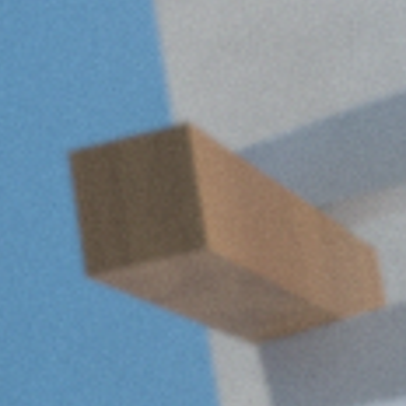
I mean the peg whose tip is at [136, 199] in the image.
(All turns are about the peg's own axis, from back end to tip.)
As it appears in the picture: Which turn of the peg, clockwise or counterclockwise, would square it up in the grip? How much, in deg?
Counterclockwise, 4°
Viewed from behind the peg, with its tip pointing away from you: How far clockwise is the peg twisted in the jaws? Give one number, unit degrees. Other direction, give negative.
-4
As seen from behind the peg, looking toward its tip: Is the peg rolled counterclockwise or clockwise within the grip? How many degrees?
Counterclockwise, 4°
